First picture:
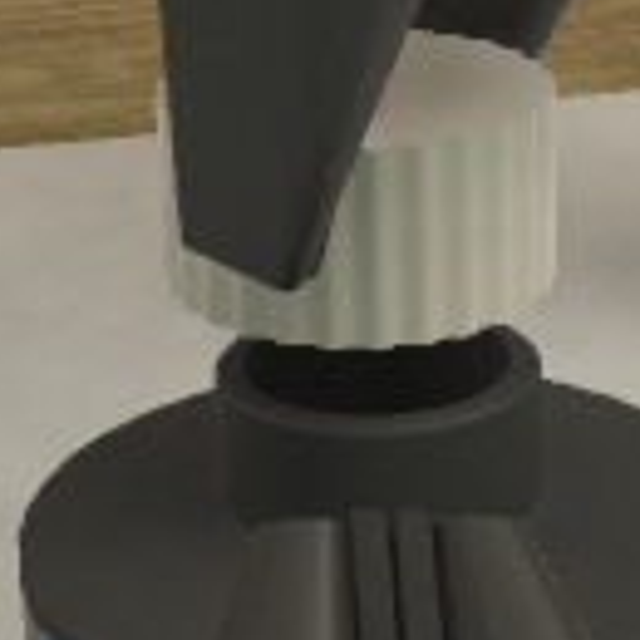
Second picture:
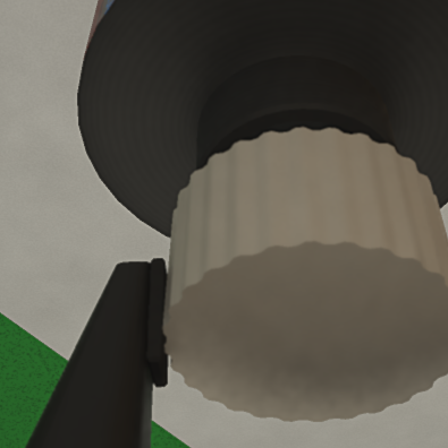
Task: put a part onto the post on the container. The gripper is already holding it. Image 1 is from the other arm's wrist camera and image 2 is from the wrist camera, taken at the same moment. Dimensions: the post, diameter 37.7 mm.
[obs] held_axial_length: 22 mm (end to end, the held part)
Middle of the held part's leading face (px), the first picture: (358,266)
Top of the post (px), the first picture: (375,358)
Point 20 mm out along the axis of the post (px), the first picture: (368,192)
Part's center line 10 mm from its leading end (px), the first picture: (356,184)
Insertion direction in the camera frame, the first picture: [0.06, 0.98, 0.21]
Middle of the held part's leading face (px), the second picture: (304,226)
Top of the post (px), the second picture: (299,186)
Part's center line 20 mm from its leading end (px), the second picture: (313,330)
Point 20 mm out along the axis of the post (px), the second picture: (309,275)
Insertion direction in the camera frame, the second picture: [-0.02, -0.56, 0.83]
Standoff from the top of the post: 11 mm
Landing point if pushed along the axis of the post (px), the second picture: (299,180)
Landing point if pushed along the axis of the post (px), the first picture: (362,357)
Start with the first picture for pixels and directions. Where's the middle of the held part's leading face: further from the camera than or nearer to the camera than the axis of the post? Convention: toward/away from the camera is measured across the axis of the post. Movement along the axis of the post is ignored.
Further
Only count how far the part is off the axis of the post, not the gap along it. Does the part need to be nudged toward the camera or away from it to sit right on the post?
Toward it
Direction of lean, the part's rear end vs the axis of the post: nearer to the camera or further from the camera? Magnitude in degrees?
Nearer, 2 deg
